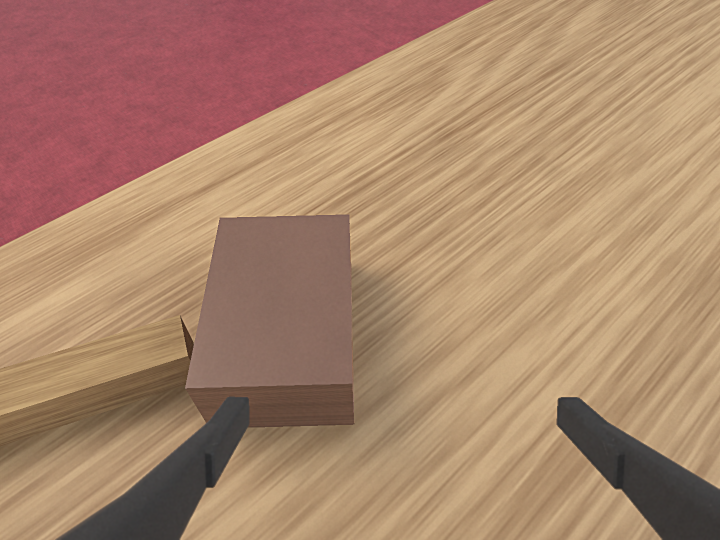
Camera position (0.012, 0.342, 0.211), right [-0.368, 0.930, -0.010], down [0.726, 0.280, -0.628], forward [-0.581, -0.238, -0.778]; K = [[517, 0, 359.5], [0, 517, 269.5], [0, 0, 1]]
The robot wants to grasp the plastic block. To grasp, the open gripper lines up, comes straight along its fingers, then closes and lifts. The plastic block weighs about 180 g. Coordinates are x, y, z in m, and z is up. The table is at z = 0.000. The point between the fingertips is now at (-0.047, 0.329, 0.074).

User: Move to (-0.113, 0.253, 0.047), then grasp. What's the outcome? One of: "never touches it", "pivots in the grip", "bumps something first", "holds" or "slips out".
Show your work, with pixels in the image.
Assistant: Open fingertips: (180, 240) and (378, 239)
Their height above the table: 0.047 m
Way in: clear.
Between the pads: nothing. They close 0.010 m to the side of it.
Answer: never touches it

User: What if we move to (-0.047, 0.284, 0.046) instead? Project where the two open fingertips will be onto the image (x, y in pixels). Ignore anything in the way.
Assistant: (147, 399) and (396, 399)

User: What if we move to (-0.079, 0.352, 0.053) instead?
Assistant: (365, 375) and (619, 376)

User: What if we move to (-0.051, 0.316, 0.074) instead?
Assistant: (215, 381) and (509, 382)

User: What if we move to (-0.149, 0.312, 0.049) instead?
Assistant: (339, 215) and (533, 215)
